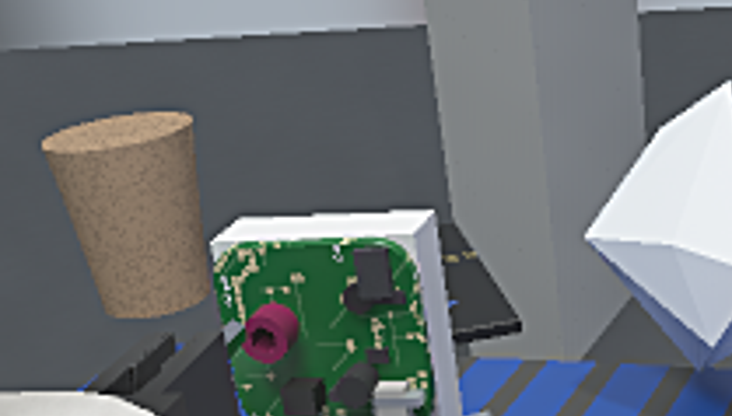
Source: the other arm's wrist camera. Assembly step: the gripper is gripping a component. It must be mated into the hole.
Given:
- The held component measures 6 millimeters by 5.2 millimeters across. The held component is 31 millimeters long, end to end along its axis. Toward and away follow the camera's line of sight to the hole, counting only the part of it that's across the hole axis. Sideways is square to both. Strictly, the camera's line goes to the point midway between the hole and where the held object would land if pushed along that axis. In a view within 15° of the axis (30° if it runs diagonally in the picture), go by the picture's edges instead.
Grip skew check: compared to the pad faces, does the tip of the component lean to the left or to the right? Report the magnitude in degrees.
Unclear from this view: probably between 15.0° left and 21.0° right. I'd look again from closer, or from another side.

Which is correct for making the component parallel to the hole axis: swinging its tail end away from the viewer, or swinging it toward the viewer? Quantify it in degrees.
Hard to tell from this view: somewhere between 14.0° toward and 28.0° away. A closer look or another angle would help.

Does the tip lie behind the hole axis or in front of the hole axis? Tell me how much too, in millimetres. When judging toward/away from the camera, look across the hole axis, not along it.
5 mm in front

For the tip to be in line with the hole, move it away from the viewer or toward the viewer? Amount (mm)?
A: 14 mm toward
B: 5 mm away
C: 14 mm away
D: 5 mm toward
B

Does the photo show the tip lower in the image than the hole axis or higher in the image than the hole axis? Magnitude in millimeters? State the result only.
5 mm higher

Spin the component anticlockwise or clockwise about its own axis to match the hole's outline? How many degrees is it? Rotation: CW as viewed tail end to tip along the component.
Hard to tell from this view: probably between 29.0° clockwise and 8.0° anticlockwise. I'd look again from closer, or from another side.
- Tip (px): (235, 332)
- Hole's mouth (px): (263, 340)
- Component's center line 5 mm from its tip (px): (227, 341)
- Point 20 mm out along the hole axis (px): (226, 377)
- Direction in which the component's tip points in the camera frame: [0.22, -0.46, 0.86]
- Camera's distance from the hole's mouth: 30.9 cm
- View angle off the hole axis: 32.9°
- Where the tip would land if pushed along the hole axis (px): (259, 309)
